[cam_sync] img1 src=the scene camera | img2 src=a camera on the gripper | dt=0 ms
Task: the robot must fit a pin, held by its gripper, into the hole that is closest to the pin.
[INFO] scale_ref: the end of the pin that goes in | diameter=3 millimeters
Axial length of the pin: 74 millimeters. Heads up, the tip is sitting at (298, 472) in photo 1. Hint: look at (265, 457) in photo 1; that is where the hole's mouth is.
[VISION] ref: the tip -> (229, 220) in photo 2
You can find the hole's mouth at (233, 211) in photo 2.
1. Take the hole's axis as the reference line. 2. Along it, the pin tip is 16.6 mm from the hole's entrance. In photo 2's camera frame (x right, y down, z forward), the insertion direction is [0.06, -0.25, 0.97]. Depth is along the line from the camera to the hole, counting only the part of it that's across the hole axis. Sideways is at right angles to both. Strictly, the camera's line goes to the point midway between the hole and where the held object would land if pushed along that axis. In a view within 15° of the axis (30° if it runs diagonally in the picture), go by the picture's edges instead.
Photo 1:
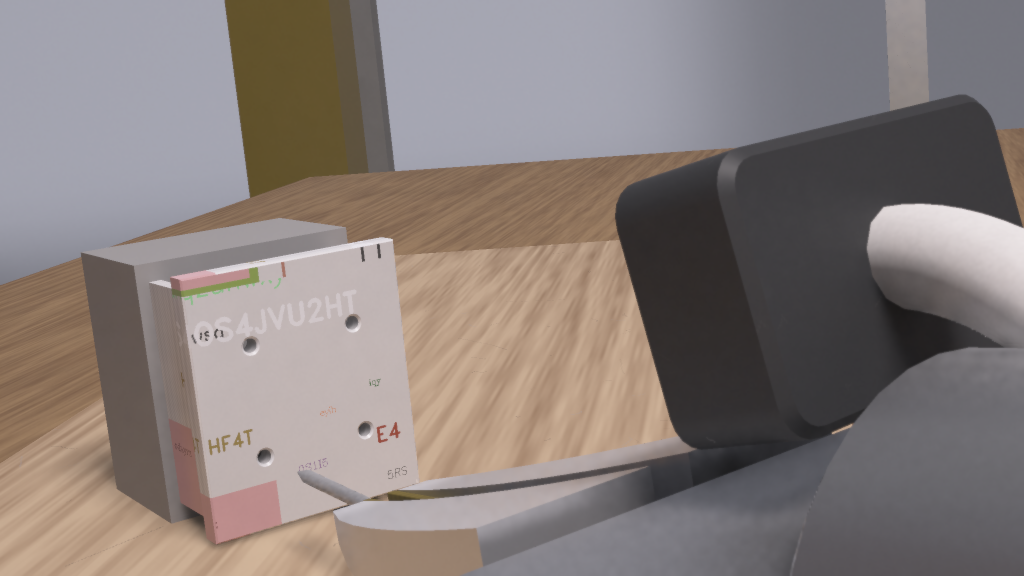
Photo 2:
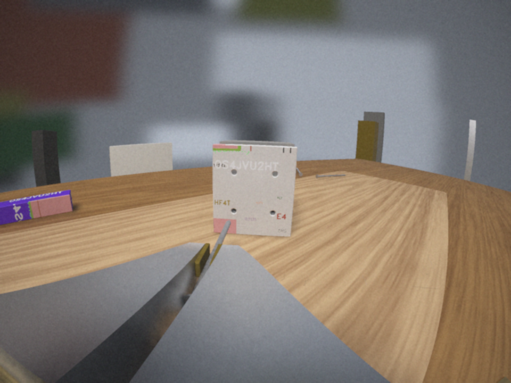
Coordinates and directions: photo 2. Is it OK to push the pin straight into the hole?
Yes. It's lined up and straight, so slide it straight in.
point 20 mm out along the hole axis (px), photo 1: (305, 475)
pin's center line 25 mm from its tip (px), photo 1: (352, 498)
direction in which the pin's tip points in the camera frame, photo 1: [-0.57, -0.10, 0.82]
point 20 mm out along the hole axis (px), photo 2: (228, 222)
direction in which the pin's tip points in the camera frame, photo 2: [0.06, -0.25, 0.97]
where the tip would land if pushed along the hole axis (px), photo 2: (233, 211)
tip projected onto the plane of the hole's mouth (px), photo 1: (265, 457)
